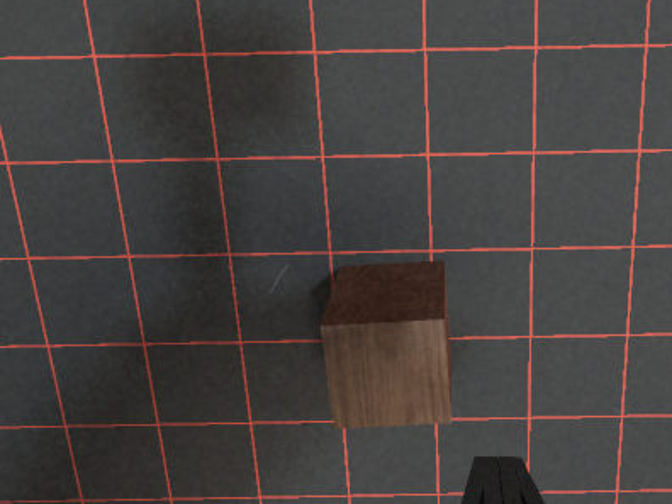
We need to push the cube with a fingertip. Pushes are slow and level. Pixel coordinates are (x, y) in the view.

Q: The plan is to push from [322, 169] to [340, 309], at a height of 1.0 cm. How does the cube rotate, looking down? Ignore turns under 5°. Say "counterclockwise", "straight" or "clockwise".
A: counterclockwise

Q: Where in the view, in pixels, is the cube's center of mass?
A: [392, 339]
